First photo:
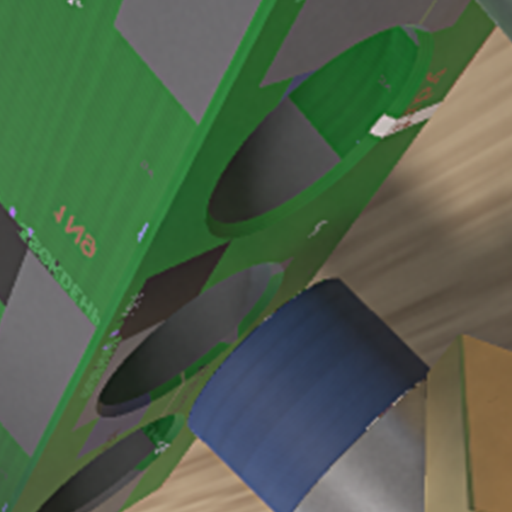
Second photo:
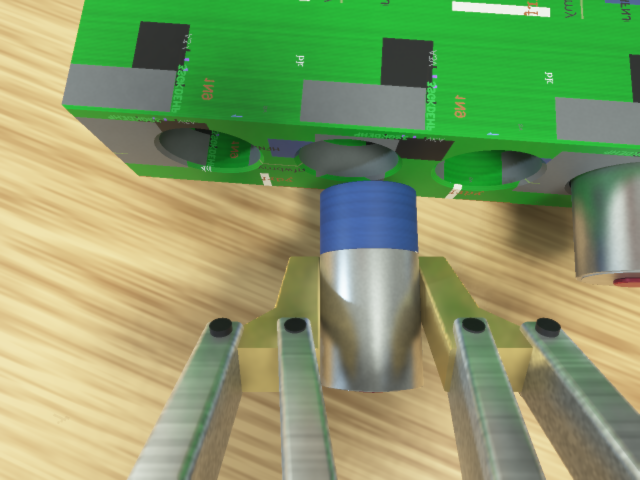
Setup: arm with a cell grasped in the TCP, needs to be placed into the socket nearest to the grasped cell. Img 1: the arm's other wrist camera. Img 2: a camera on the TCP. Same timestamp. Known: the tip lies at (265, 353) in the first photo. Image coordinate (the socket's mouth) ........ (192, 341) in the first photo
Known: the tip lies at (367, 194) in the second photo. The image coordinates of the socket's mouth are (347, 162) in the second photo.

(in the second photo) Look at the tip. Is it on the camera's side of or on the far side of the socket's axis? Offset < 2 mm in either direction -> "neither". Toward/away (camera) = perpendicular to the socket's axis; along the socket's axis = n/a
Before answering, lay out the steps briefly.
The second photo: tip at (367, 194), socket at (347, 162)
The first photo: tip at (265, 353), socket at (192, 341)
Let g be the gap along the axis, d the offset away from the second photo's camera, and s the offset to the right in the second photo
s ≈ 5.8 mm
In the second photo it looks 8.0 mm out along the axis: 0.92 g + 0.38 d - 0.01 s = 8.0
In the first photo it looks 5.8 mm across the axis (right is positive): 0.83 d + 0.56 s = 5.8
Solving: g = 7.5 mm, d = 3.1 mm
=> Far side
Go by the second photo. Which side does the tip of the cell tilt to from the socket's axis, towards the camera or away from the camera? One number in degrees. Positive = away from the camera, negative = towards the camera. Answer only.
-3
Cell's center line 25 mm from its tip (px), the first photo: (409, 496)
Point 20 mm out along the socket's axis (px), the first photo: (296, 463)
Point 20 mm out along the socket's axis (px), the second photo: (343, 234)
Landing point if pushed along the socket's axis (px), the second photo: (368, 168)
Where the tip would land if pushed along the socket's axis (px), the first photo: (225, 306)
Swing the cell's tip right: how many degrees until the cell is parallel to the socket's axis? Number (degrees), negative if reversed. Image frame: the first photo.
5
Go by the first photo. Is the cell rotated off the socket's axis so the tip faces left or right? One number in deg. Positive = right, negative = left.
-5
